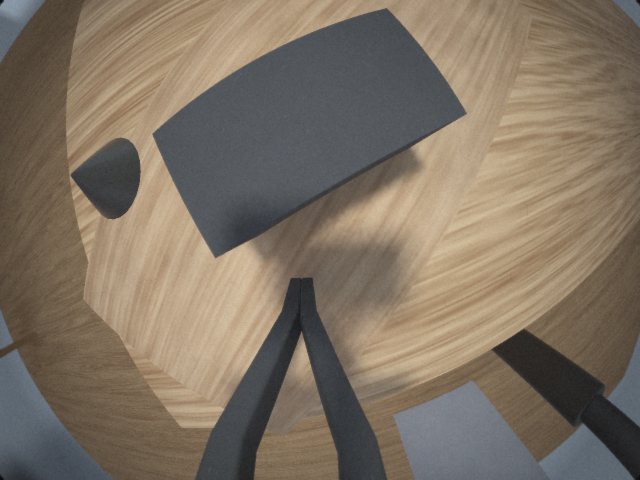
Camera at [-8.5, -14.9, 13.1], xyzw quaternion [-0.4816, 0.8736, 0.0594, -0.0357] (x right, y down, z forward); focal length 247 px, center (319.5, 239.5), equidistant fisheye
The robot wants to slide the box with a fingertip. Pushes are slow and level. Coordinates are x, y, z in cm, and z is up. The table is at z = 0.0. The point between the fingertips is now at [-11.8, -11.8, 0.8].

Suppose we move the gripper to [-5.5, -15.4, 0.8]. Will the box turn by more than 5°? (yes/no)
yes

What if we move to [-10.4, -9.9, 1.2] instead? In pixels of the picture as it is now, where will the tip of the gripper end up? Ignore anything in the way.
[257, 289]

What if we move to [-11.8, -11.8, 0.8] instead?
[302, 290]

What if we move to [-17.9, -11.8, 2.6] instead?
[363, 386]
